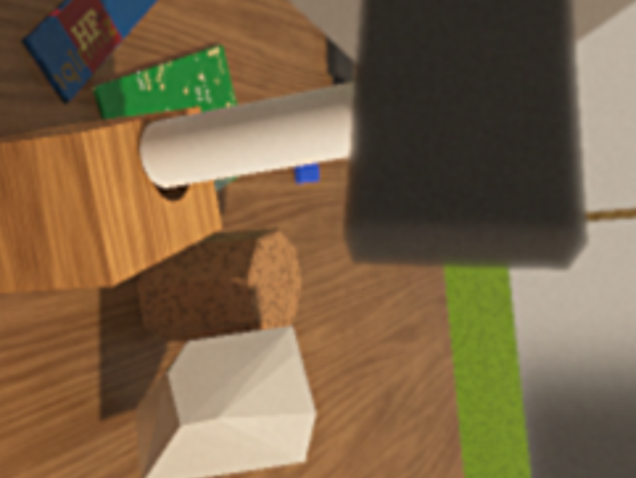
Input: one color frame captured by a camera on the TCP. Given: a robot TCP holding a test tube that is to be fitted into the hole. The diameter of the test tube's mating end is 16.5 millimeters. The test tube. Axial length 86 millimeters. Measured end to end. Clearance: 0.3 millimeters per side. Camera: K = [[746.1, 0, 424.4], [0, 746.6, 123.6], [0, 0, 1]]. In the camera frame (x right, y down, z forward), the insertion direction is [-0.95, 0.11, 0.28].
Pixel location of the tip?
(159, 154)

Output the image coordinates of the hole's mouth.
(171, 168)

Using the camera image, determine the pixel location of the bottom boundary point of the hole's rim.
(175, 201)

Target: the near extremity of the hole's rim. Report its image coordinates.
(150, 170)

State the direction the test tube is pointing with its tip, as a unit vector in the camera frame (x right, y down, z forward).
[-0.94, 0.17, 0.30]

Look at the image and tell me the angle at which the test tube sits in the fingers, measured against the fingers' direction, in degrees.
70

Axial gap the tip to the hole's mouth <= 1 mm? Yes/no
Yes

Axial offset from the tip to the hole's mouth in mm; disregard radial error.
1 mm

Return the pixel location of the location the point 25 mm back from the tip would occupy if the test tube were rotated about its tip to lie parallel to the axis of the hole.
(248, 144)

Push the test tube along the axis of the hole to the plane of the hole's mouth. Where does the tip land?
(157, 154)

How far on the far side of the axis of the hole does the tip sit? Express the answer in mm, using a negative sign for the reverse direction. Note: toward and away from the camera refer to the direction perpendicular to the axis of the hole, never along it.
-5

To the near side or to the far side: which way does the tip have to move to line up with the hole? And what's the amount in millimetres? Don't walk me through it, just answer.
5 mm to the far side

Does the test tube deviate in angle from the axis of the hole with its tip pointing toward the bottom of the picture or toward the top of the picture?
Down

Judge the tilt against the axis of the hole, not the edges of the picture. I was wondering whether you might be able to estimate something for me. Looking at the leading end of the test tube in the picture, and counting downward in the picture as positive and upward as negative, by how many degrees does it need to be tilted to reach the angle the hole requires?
-3°

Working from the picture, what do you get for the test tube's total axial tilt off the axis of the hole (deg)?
3
